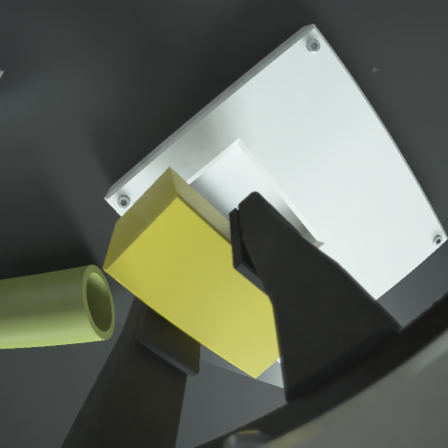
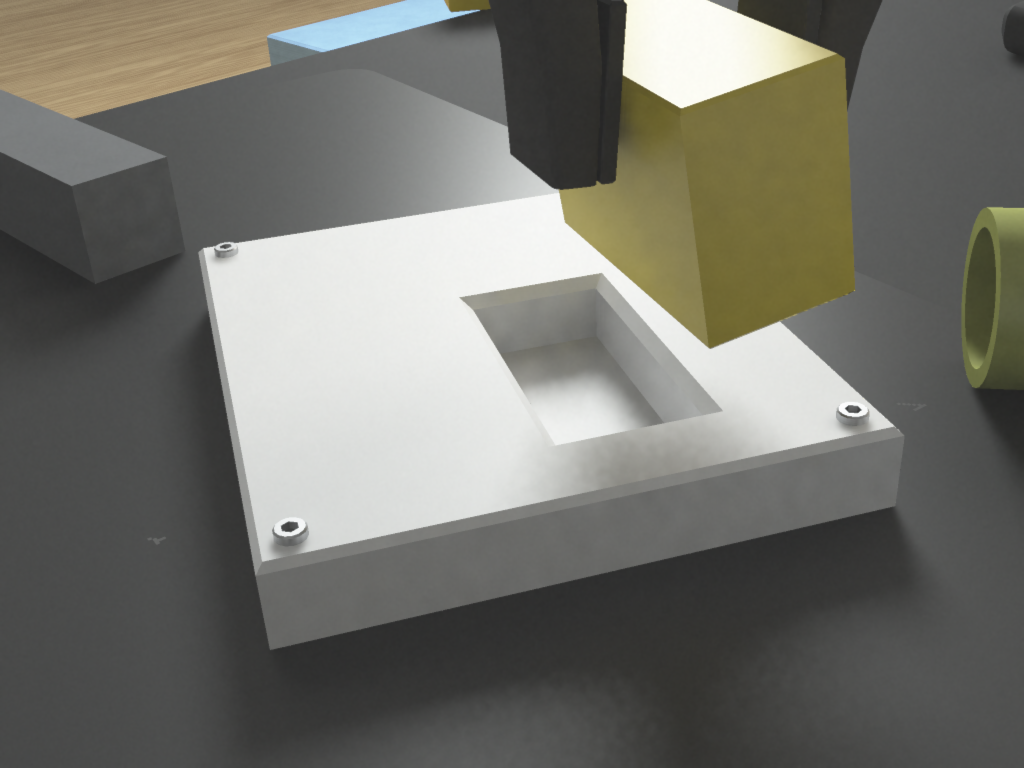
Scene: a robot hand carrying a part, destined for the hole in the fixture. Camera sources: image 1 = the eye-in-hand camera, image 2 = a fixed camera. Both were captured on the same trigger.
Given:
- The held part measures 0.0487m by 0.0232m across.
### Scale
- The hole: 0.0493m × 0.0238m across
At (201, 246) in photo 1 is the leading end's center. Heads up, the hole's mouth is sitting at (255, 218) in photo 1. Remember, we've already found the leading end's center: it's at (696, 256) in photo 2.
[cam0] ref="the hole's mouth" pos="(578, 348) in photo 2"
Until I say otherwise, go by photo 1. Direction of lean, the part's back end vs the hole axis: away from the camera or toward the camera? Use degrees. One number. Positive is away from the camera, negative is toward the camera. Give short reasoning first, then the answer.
Leading end at (201, 246)
30 mm back along its center line: (217, 291)
If it were straight, that would be at (204, 304)
The difference has a component of 9.3 px toward the camera
At about 3.39 px/mm, that's 9.3 / 3.39 = 2.7 mm
Its back end leans asin(2.7 / 30) = 5° that way, so its leading end points away from the camera
Final answer: -5
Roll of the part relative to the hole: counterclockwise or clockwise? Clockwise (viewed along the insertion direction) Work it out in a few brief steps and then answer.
Across its leading end, its midline runs from (177, 270) to (226, 221)
Matched to the hole, that would run from (174, 268) to (228, 223)
So it's rolled about 5° counterclockwise
Final answer: Counterclockwise
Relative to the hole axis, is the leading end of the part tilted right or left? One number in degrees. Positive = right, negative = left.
-7
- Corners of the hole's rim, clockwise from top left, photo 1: (184, 189), (238, 146), (318, 242), (269, 279)
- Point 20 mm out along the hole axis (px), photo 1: (265, 244)
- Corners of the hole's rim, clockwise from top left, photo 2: (472, 300), (595, 278), (705, 407), (557, 437)
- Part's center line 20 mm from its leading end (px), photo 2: (681, 136)
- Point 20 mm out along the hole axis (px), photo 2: (575, 238)
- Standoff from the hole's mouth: 19.1 mm
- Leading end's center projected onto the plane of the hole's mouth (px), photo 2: (693, 365)
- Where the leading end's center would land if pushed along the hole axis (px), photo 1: (200, 221)
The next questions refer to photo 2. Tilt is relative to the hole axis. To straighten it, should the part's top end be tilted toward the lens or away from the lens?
Away from the lens, 4 degrees.
